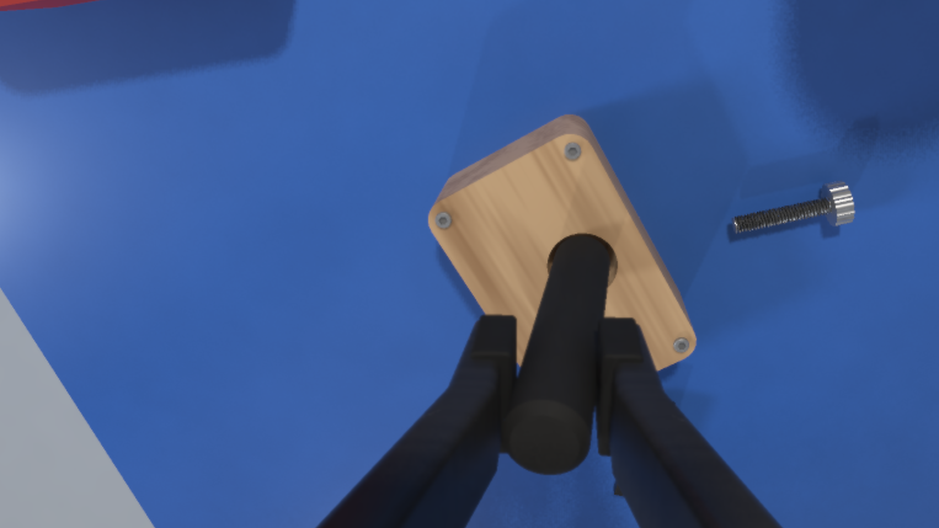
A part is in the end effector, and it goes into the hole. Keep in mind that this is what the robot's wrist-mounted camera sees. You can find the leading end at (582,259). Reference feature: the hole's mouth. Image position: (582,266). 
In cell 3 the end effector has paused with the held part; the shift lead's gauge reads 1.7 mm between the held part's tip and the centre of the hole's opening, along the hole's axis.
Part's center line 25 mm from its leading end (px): (575,295)
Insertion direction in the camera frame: [0.02, -0.33, 0.94]
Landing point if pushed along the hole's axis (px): (582,257)
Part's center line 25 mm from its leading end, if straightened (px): (584,296)
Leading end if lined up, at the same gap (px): (582,268)
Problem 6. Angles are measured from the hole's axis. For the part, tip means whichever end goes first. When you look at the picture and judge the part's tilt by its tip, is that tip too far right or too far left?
The tip is too far right.
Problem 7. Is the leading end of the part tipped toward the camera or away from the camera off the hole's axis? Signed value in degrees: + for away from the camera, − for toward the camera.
1
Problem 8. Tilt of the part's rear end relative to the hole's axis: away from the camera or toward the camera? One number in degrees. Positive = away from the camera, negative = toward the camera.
-1
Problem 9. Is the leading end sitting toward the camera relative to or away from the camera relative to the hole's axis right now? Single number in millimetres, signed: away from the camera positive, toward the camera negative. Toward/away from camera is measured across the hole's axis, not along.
-3.0
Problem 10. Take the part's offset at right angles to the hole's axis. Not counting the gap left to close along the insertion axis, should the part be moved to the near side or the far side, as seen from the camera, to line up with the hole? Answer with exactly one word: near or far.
far
